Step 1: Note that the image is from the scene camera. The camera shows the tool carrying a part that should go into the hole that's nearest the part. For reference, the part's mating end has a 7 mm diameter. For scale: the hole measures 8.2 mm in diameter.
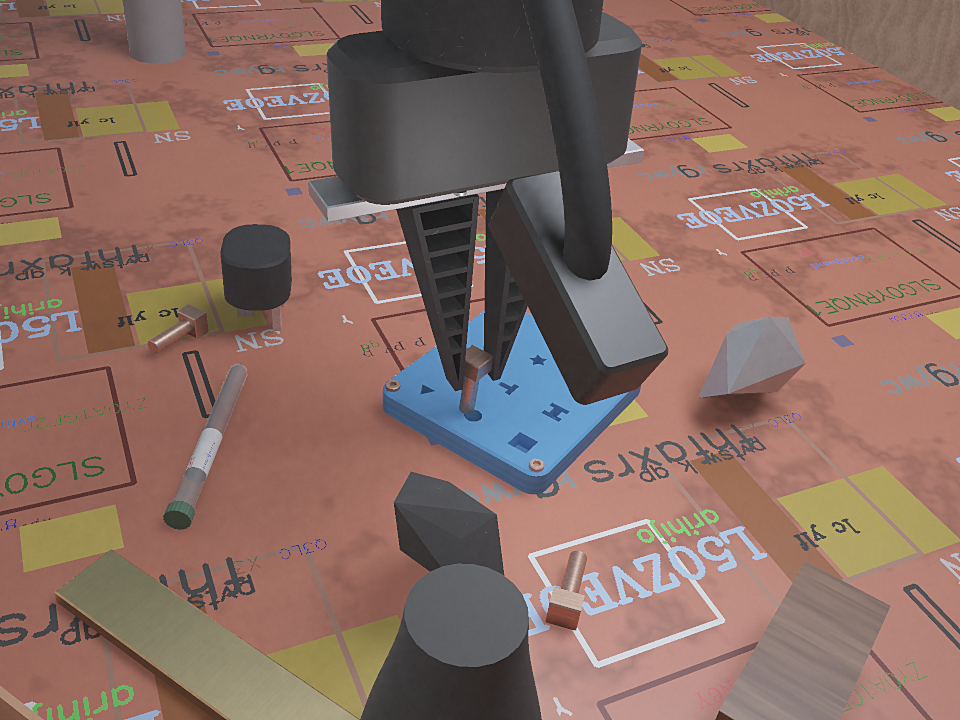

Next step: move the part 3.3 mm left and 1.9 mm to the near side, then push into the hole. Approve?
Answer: Not yet. That move goes the wrong way. Tilt the part's top 3 degrees left, pivoting on its bottom. Shift the part 3.3 mm right and 1.9 mm to the near side. Then push it straight in.

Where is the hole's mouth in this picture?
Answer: [473, 415]

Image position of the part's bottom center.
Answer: [466, 409]

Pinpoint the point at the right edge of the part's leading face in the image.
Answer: [474, 410]

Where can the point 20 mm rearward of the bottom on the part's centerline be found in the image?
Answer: [472, 375]

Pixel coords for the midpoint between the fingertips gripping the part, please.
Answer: [473, 378]

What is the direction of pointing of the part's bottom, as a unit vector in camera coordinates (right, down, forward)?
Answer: [-0.13, 0.78, 0.61]

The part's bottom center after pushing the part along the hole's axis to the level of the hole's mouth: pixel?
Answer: [466, 412]

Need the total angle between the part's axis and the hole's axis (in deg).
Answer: 3
